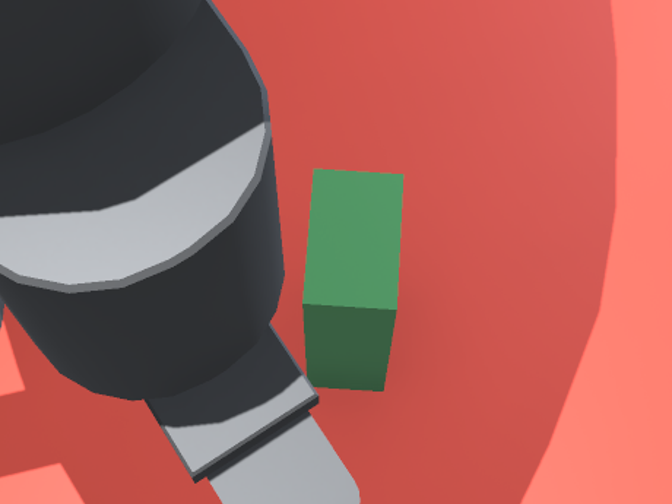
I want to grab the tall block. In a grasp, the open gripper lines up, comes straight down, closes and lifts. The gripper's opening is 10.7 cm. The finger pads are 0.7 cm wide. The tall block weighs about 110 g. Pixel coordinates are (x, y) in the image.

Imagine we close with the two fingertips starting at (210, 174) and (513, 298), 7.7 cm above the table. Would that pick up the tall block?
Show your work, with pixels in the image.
Way in: clear.
The fingers overlap it by 2.1 cm from their tips.
Width at the pads: 3.1 cm
Once gripped, the pads press on it about 15° from head-on.
Weight: about 110 g
Center of mass: (351, 289), 1.0 cm horizontally from the middle of where it's gripped
The pads can hold that.
Answer: Yes
